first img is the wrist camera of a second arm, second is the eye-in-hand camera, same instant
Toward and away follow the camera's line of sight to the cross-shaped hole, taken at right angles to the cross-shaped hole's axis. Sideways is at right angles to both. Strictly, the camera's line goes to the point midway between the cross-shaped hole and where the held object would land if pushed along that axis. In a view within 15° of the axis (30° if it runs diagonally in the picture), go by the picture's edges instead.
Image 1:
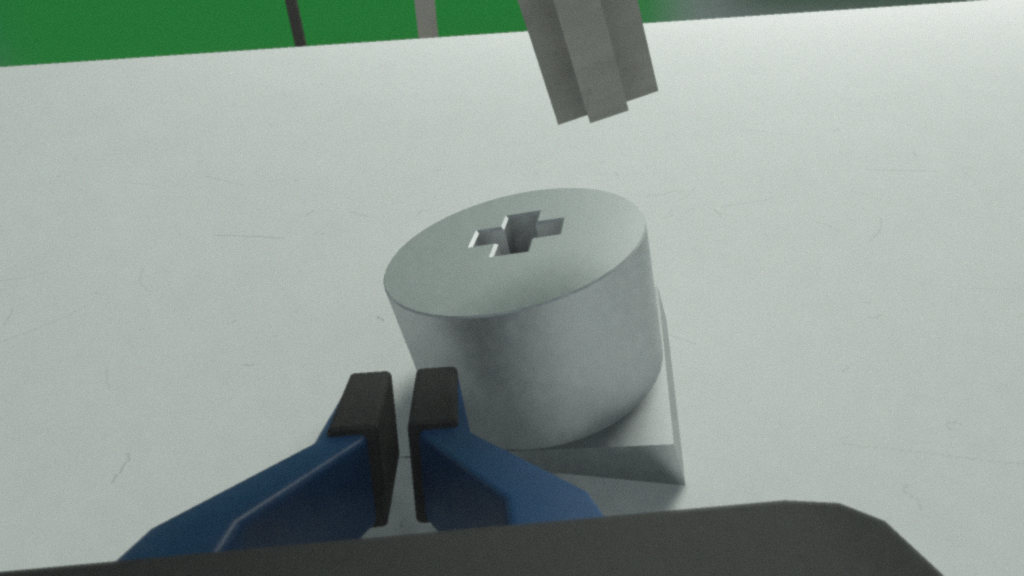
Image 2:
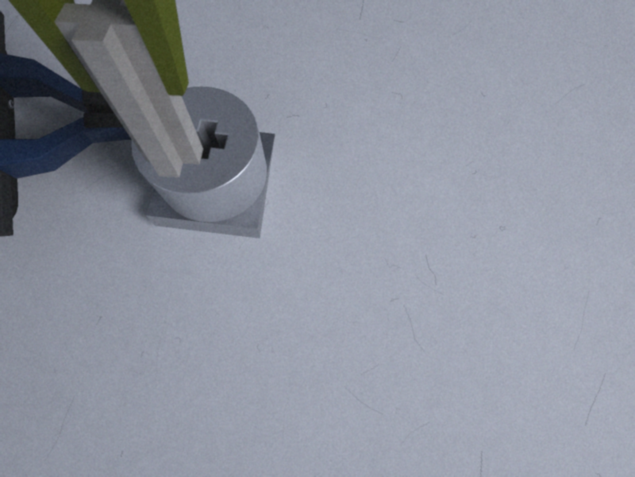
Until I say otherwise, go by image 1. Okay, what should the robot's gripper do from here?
Swing the gripped peg's rear end 7° to the right, pivoting on its leading end. Twist it 4° clockwise, as seen from its rear end. Move the gripped peg 26.7 mm to the left and 3.0 mm away from the viewer. Then slide it straight in.
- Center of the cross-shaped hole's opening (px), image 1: (516, 232)
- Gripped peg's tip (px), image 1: (606, 103)
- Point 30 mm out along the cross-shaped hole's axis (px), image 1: (487, 115)
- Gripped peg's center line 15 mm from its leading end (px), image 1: (587, 34)
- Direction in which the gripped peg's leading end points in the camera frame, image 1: [0.35, 0.82, 0.46]
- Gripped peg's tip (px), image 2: (175, 155)
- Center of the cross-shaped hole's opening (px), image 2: (204, 138)
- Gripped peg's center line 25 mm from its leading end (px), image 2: (151, 110)
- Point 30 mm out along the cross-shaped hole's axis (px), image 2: (185, 98)
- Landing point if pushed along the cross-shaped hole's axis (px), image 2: (194, 184)
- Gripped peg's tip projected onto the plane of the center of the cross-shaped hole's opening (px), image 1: (622, 214)
